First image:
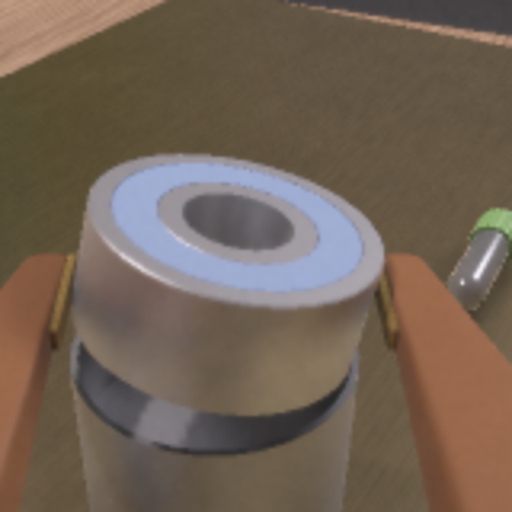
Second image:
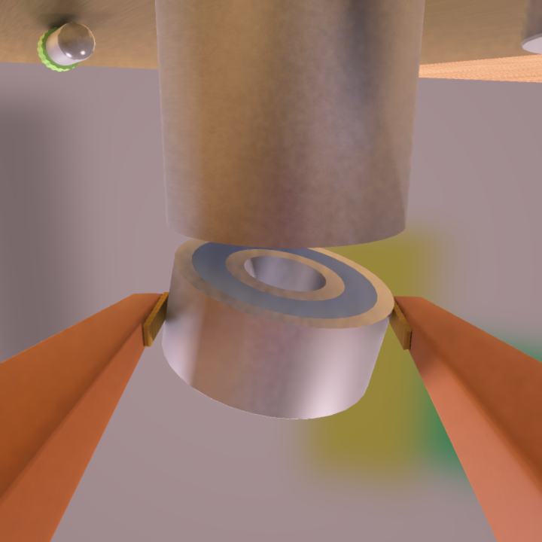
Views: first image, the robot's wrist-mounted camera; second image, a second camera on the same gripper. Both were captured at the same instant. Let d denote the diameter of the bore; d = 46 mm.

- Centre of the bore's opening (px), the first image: x=214, y=352
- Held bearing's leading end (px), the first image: x=213, y=322
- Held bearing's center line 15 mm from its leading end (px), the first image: x=232, y=243
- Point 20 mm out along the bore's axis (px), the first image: x=213, y=258
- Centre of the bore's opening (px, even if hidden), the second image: x=285, y=219
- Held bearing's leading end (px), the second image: x=285, y=272
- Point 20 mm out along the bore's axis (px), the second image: x=284, y=309
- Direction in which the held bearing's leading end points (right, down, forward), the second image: [0.20, -0.91, -0.37]
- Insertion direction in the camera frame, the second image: [0.01, -0.96, -0.29]
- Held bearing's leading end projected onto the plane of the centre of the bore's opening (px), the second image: x=286, y=223
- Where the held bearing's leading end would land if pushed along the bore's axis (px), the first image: x=214, y=368

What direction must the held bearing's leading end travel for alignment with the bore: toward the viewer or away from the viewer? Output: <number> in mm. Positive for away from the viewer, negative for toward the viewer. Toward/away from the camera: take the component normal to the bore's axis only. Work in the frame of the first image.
4.3

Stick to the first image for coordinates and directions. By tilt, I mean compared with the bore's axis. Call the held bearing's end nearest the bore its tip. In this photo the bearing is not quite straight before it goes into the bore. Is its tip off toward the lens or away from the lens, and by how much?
Toward the lens, 5°

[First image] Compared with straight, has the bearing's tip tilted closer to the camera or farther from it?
Closer to the camera.

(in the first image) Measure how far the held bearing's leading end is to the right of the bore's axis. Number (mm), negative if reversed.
-0.1

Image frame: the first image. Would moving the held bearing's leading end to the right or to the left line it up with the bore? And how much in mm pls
Right, 0.1 mm

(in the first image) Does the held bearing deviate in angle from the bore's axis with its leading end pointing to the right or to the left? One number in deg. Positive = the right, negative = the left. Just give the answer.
-11

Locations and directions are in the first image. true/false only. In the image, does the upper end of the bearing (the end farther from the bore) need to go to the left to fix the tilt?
true

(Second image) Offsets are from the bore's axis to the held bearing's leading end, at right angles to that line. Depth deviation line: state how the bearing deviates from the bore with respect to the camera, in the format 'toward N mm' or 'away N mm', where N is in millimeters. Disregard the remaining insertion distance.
toward 4.3 mm

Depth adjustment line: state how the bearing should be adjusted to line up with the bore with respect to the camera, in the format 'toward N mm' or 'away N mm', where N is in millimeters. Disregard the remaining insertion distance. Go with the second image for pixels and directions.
away 4.3 mm
